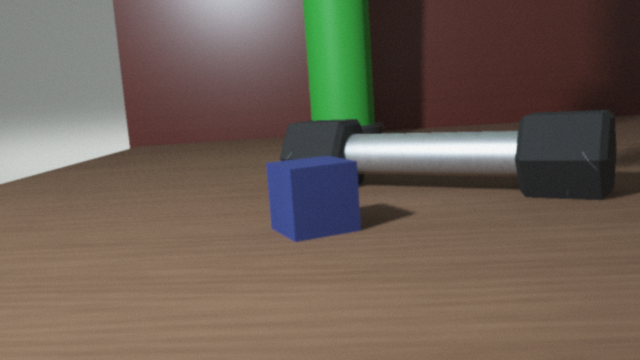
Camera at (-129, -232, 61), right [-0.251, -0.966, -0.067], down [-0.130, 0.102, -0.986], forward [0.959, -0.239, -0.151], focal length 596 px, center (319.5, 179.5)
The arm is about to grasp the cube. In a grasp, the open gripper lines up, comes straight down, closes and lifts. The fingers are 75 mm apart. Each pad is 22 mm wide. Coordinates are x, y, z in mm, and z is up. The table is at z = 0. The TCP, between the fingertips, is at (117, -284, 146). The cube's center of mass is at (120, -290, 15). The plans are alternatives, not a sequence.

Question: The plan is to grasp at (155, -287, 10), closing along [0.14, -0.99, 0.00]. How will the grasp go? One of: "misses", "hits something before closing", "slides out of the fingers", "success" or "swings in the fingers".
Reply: misses

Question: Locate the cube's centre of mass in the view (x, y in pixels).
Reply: (312, 196)

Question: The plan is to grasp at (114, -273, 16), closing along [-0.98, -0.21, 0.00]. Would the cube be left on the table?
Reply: No

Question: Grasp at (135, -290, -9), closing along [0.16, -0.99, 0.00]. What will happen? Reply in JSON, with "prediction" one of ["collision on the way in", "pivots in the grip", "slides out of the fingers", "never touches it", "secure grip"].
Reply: {"prediction": "collision on the way in"}

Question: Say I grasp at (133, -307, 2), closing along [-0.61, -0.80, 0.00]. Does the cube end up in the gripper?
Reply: No

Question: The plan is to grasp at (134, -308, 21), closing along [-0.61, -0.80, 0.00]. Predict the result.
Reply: It slips out as the fingers close.

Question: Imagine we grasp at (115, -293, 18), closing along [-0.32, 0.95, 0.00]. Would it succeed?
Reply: Yes.
